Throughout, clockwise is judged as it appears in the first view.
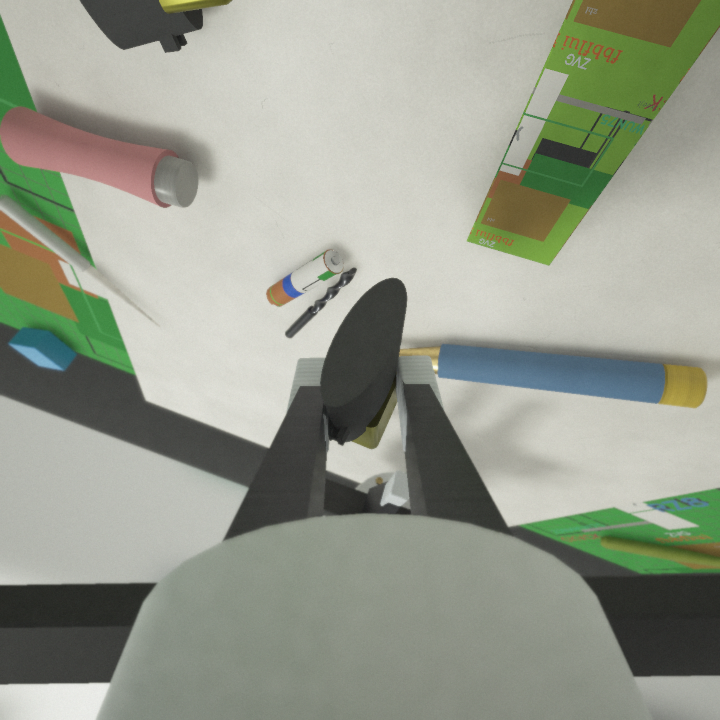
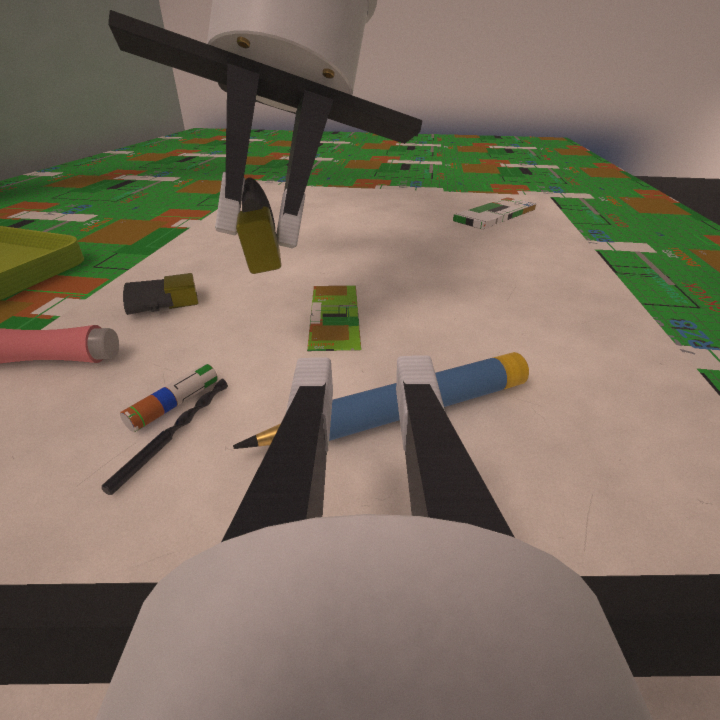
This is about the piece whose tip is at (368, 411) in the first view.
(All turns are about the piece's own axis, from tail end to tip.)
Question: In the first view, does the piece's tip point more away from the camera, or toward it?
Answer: Away
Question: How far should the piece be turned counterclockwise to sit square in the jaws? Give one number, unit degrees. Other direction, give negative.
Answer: 25
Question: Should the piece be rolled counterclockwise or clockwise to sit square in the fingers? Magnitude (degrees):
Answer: Counterclockwise, 25 degrees
